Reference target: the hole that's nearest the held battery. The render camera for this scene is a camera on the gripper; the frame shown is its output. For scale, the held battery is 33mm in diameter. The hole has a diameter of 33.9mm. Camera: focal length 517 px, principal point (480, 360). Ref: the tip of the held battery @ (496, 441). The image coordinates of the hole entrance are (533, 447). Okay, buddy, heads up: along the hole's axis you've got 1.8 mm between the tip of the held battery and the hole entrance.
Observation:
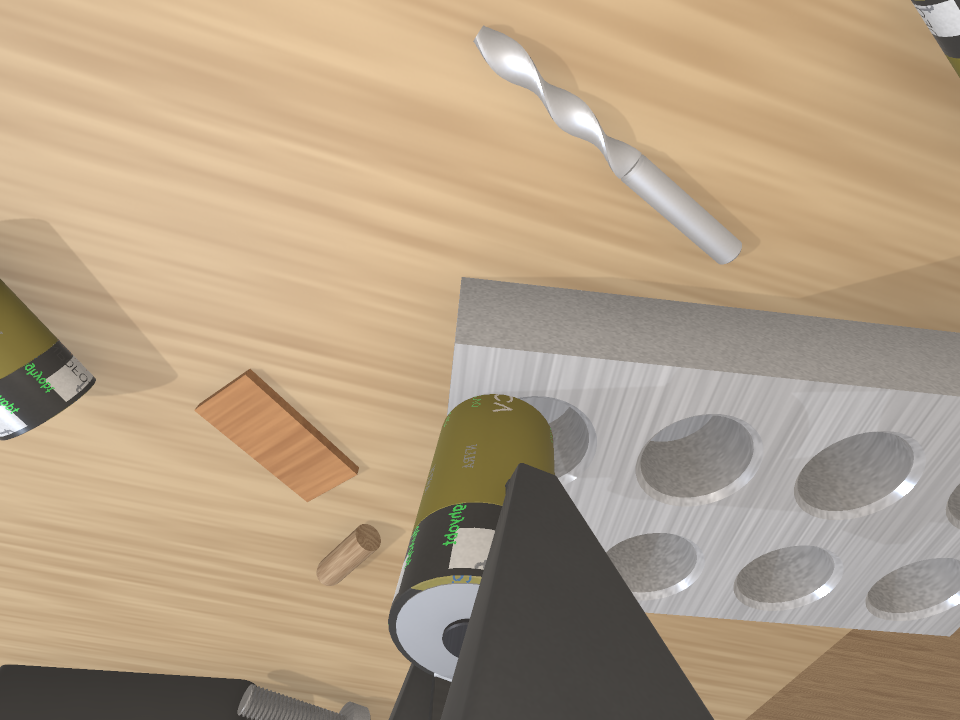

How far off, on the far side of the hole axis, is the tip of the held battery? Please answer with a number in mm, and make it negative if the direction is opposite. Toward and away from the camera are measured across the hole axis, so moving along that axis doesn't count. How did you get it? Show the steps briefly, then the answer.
Leading end at (496, 441), hole at (533, 447)
Gap along the axis ≈ 1.8 mm
Pushed straight in, it lands at (496, 437)
Its miss has a component of 12.6 px closer to the camera
Scale that way ≈ 2.57 px/mm
Offset = 12.6 / 2.57 = 4.9 mm
Final answer: -4.9
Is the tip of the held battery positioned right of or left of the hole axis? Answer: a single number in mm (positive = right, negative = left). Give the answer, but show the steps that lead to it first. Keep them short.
Leading end at (496, 441), hole at (533, 447)
Gap along the axis ≈ 1.8 mm
Pushed straight in, it lands at (496, 437)
Its miss has a component of 36.0 px left
Scale that way ≈ 3.37 px/mm
Offset = 36.0 / 3.37 = 10.7 mm
Final answer: -10.7
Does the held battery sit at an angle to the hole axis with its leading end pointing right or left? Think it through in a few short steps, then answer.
Leading end at (496, 441)
30 mm back along its center line: (487, 516)
If it were straight, that would be at (498, 523)
The difference has a component of 10.5 px left
At about 4.12 px/mm, that's 10.5 / 4.12 = 2.5 mm
Its tail end leans asin(2.5 / 30) = 5° that way, so its leading end points right
Final answer: Right
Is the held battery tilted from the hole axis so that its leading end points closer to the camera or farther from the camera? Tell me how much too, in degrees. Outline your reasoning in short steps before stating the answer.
If it were straight, the held battery would be seen about 41° from end-on
It's seen about 37° from end-on
Its tail end leans 41 - 37 = 4° closer to the camera, so its leading end points farther from the camera
Final answer: Farther, 4°
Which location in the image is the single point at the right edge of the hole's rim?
(590, 443)
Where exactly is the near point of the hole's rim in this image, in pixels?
(531, 402)
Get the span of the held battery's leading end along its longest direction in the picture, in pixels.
113 px
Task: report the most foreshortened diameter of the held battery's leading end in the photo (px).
90 px
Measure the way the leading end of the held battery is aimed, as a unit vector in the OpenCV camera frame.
[0.10, -0.47, 0.88]
